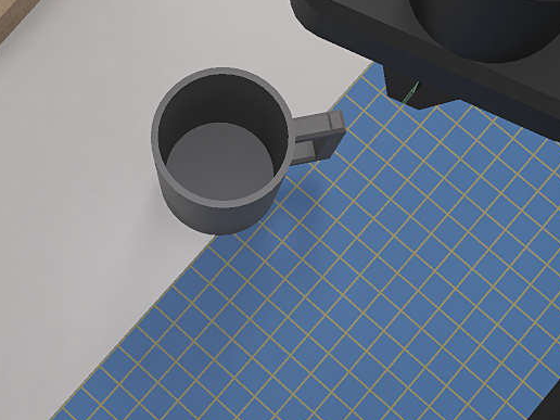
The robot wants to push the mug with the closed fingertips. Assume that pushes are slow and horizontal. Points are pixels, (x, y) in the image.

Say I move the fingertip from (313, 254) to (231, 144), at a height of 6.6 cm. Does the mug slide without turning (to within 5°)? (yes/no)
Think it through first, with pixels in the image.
In the image, it goes mostly up.
The center of mass is at (232, 158). Projected to the push's height, it's at (233, 148).
The push's line passes through the center of mass.
Pushing up, through the center of mass, slides it with almost no turn.
Answer: yes
